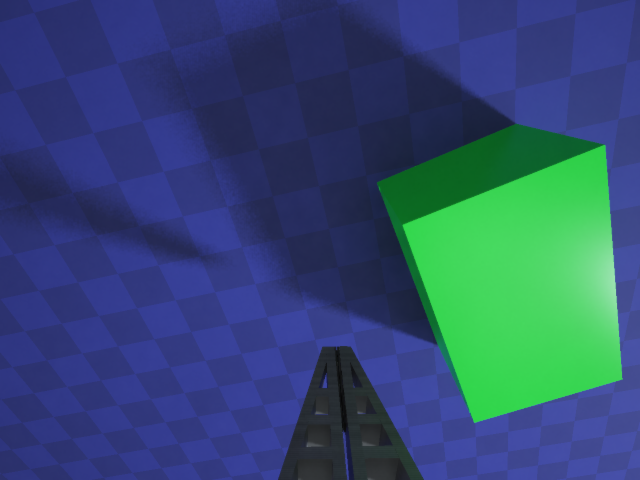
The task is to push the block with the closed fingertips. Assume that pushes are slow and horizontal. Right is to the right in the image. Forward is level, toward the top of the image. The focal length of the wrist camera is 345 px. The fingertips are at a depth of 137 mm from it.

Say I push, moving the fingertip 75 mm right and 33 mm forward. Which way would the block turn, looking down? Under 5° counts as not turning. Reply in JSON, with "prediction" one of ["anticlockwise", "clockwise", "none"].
{"prediction": "none"}

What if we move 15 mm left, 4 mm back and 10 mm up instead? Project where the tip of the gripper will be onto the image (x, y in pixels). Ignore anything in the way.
(298, 377)

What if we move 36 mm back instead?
(334, 413)
